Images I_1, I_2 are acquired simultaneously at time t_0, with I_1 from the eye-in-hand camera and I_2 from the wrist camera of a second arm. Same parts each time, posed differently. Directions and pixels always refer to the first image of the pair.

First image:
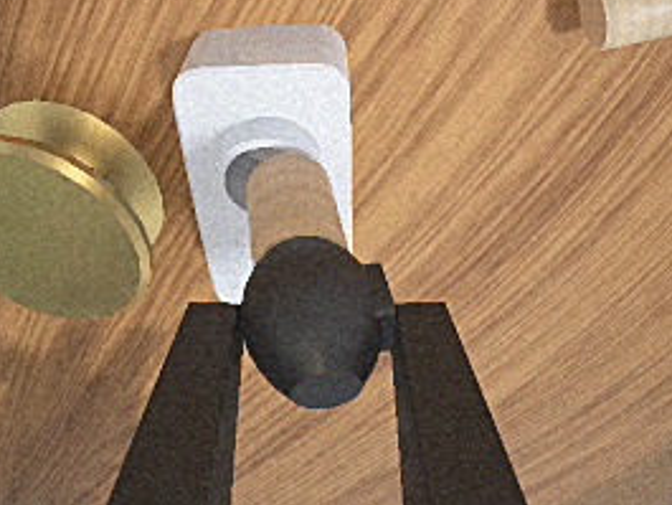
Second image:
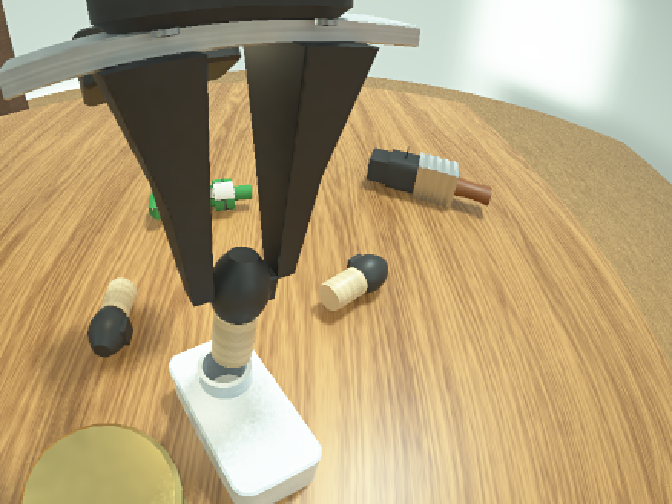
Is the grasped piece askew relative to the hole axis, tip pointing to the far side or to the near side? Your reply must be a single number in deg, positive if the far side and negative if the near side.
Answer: 1
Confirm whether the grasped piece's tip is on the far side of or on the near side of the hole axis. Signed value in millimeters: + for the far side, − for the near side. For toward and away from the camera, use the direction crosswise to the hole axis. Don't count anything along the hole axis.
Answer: -2.2
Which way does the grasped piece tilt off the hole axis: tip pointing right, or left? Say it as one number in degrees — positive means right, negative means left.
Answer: -9
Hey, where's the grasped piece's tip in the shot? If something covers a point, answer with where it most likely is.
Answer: [287, 185]
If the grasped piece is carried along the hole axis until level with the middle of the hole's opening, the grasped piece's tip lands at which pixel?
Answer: [288, 176]

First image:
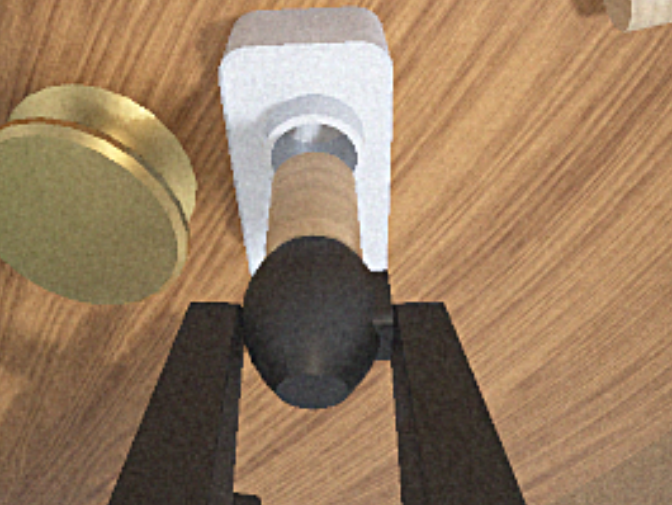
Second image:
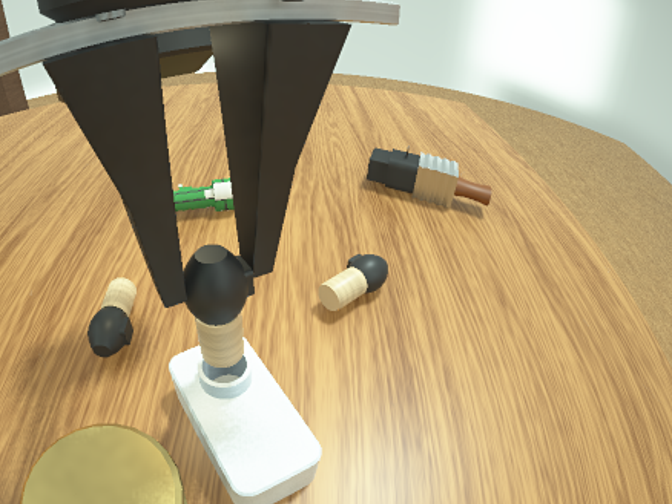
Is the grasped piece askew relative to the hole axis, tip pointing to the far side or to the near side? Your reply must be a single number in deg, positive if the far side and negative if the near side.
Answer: 0
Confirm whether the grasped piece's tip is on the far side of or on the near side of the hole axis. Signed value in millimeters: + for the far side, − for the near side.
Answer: 0.0
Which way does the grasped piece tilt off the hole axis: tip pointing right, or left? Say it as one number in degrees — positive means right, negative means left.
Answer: 0
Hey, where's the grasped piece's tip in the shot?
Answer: [314, 184]
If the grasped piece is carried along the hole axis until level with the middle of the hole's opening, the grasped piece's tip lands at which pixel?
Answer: [314, 159]
